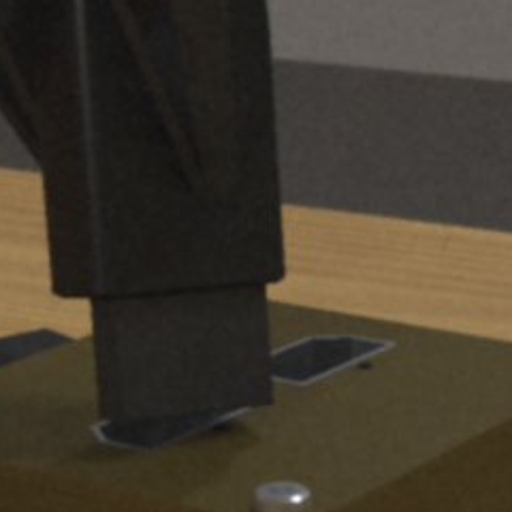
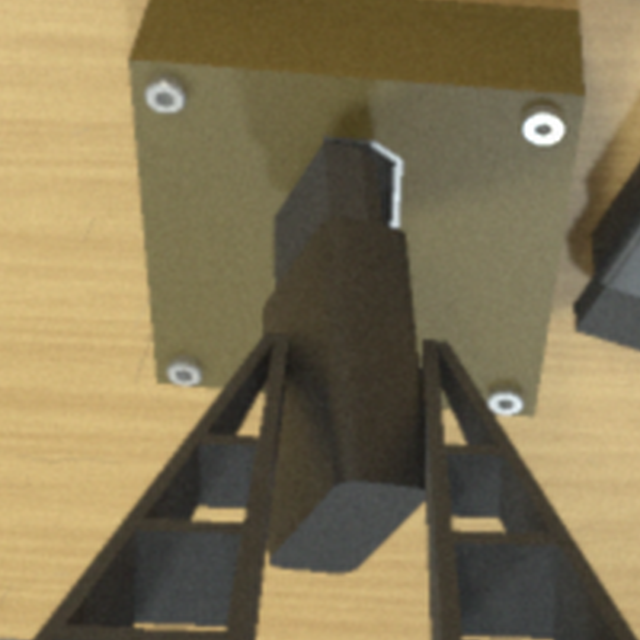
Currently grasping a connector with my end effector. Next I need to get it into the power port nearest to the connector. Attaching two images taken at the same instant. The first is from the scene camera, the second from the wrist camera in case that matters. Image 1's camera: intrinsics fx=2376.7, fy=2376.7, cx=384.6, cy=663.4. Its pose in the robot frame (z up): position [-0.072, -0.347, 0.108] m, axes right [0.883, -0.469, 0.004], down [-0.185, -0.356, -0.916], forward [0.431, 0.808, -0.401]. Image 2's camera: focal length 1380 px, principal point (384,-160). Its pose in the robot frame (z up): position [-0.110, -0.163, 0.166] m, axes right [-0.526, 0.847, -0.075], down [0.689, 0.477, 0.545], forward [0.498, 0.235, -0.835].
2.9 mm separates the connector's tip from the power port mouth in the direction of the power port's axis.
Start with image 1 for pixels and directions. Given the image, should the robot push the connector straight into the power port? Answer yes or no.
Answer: No. Tilt the connector's tail end 2 degrees right and 12 degrees toward the camera, pivoting on its tip. Twist it 22 degrees counterclockwise, as seen from its tail end. Move the connector 1 mm left and 6 mm away from the camera. Then guide it straight in.
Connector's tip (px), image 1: (179,411)
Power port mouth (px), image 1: (168,419)
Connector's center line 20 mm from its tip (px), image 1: (166,240)
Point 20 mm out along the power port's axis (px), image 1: (162,257)
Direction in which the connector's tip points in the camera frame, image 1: [0.06, 0.98, 0.21]
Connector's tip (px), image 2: (328,185)
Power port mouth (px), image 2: (361,192)
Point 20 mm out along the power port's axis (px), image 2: (348,299)
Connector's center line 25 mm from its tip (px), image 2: (336,339)
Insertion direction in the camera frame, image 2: [0.08, -0.55, 0.83]
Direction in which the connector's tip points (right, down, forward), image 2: [-0.08, -0.66, 0.75]
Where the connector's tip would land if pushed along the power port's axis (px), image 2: (330,171)
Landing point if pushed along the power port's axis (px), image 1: (180,434)
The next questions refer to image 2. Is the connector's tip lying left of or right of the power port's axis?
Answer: Left
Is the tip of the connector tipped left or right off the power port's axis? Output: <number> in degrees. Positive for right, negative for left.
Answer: -9
